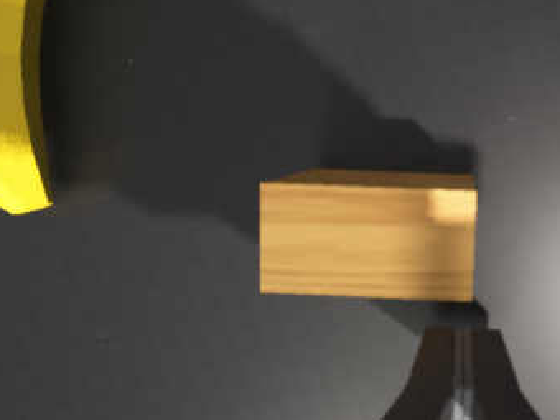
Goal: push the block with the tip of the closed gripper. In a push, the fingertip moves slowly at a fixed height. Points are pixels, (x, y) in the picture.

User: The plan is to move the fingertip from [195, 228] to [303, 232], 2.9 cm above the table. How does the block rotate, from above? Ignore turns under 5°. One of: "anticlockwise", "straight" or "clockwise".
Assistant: straight
